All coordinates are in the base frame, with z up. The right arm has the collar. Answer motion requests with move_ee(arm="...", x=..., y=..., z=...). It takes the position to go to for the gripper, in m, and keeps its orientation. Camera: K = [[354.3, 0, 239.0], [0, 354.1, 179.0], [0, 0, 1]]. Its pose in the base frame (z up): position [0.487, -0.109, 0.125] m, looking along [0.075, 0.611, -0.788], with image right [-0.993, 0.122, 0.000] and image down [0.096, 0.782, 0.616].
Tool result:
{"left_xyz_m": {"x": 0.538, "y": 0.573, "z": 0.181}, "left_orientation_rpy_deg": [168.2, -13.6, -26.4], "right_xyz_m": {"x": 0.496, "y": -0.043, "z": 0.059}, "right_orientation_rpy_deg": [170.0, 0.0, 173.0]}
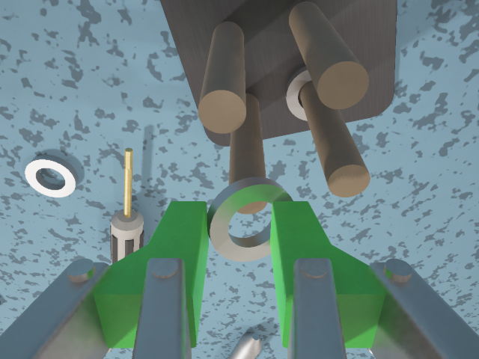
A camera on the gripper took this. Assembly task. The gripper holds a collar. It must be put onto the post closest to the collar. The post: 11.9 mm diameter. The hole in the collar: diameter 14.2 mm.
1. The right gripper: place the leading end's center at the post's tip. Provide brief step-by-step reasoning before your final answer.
Now at {"x": 0.496, "y": -0.043, "z": 0.059}
Move by {"x": 0.000, "y": 0.003, "z": -0.010}
x: 0.496 + 0.000 = 0.496
y: -0.043 + 0.003 = -0.040
z: 0.059 - 0.010 = 0.049
Answer: move_ee(arm="right", x=0.496, y=-0.040, z=0.049)
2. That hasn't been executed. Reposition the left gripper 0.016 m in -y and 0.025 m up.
move_ee(arm="left", x=0.538, y=0.557, z=0.206)
